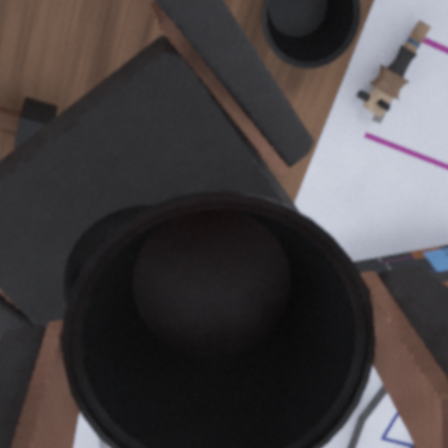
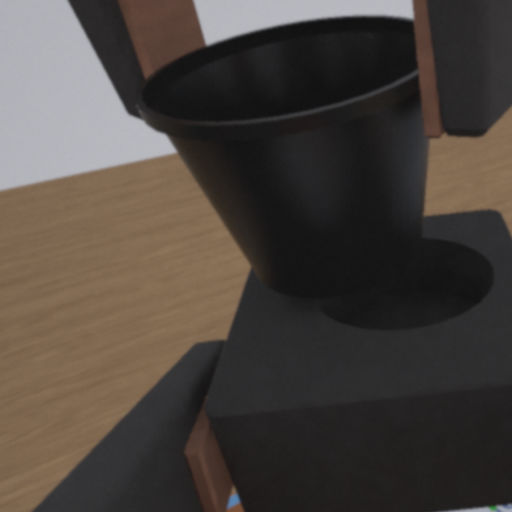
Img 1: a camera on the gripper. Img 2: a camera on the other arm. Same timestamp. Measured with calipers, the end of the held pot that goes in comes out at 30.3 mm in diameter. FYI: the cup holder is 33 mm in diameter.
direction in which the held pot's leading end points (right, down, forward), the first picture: [-0.08, -0.35, 0.93]
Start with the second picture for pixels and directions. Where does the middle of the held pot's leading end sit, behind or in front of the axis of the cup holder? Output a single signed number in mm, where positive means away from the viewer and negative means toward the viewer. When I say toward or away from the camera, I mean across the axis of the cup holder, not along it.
4.3
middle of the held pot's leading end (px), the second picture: [338, 246]
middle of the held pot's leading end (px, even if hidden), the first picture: [212, 283]
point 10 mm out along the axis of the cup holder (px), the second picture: [396, 227]
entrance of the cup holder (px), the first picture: [152, 288]
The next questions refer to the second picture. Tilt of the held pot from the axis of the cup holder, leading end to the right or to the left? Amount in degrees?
right, 3 degrees
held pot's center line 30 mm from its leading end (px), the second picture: [294, 73]
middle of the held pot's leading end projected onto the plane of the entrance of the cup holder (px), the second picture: [343, 275]
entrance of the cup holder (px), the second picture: [402, 278]
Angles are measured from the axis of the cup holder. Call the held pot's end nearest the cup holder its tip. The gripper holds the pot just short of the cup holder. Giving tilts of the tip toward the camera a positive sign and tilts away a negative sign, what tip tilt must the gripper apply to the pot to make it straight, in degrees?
+6°
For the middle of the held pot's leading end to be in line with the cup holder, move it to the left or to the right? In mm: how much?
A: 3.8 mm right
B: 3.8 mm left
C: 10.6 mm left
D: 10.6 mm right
D
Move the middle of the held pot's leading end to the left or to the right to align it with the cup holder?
right
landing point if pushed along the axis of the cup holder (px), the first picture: [210, 270]
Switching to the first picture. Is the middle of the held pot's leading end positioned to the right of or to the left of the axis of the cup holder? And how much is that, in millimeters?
right, 11.1 mm
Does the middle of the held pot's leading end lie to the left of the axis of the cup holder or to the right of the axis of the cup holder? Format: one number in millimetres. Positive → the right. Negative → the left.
11.1
